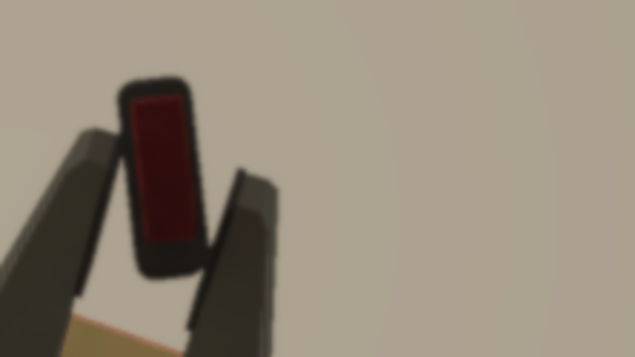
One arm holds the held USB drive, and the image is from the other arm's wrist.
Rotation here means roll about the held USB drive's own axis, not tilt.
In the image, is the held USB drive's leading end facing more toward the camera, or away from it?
Toward
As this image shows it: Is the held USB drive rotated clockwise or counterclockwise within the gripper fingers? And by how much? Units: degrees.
Counterclockwise, 23°
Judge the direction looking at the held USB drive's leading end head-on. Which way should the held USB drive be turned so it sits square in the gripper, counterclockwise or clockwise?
Clockwise
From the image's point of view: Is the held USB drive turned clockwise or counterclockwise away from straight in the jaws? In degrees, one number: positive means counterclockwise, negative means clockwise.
+23
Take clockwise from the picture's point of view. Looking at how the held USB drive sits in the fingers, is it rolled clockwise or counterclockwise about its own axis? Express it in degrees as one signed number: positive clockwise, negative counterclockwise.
-23
